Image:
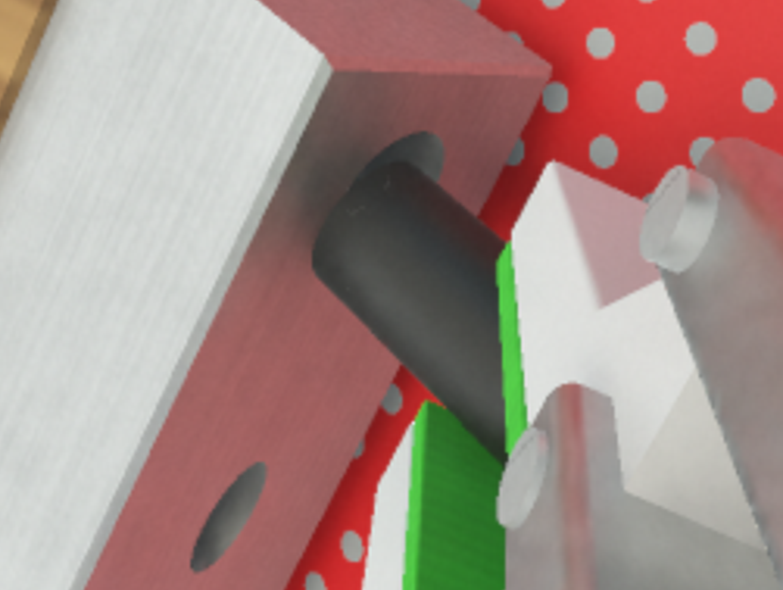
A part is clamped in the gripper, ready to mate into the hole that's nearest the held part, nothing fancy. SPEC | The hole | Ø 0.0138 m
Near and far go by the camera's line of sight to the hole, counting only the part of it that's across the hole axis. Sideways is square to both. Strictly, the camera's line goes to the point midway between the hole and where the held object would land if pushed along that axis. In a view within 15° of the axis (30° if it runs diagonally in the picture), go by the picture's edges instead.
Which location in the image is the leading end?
[369, 222]
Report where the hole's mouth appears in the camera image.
[391, 193]
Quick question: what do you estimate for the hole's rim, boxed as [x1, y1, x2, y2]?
[334, 132, 444, 254]
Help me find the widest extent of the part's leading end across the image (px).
149 px
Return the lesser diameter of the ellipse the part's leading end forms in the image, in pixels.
71 px
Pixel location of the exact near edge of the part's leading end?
[341, 197]
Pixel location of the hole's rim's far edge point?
[415, 217]
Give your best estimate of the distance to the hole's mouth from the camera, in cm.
10.8 cm
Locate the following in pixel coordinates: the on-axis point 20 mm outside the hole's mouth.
[546, 332]
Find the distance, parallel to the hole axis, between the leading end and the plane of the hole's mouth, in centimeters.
0.14 cm
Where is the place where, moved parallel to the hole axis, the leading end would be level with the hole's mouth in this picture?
[359, 213]
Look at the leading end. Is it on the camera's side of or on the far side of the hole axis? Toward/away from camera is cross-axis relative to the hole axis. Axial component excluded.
Camera's side
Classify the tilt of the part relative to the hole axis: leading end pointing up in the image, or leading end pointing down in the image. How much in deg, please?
0.0°
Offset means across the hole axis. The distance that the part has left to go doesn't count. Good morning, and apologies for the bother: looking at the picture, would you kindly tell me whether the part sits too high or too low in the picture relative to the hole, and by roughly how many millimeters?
Too low, by 3.3 mm
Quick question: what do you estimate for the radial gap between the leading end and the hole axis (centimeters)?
0.39 cm
